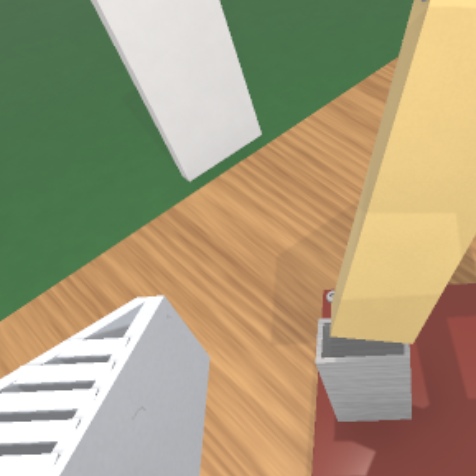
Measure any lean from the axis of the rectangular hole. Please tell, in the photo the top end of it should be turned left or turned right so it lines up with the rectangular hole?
left

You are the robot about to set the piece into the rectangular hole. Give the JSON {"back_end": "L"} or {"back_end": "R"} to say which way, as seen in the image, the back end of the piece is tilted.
{"back_end": "R"}

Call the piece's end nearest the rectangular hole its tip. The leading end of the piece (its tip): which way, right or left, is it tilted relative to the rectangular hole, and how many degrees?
Left, 17°

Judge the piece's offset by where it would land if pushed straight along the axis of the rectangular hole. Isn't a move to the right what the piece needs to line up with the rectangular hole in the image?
No

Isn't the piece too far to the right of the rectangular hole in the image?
Yes
